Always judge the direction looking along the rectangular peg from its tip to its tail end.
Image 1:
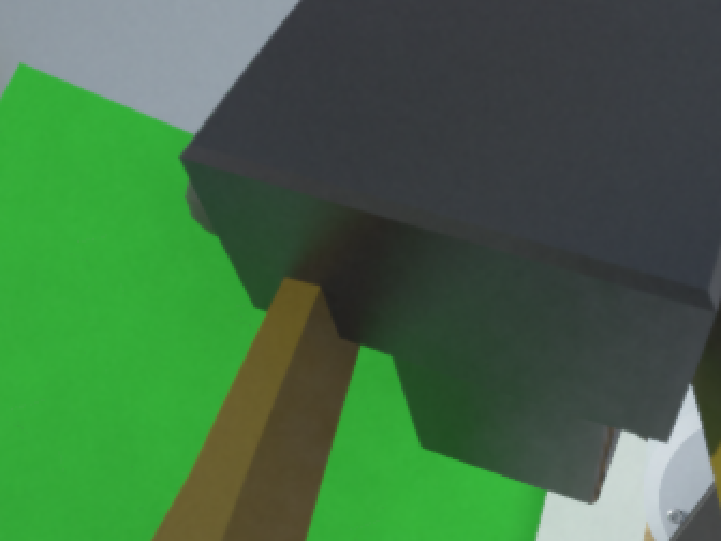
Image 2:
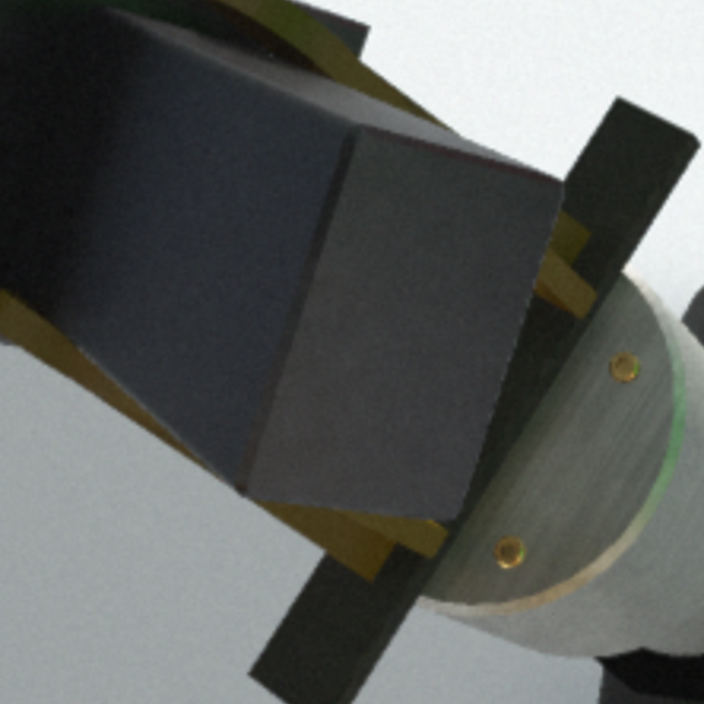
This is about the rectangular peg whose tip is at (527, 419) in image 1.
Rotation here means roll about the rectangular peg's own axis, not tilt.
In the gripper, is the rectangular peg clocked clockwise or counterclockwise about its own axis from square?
Counterclockwise
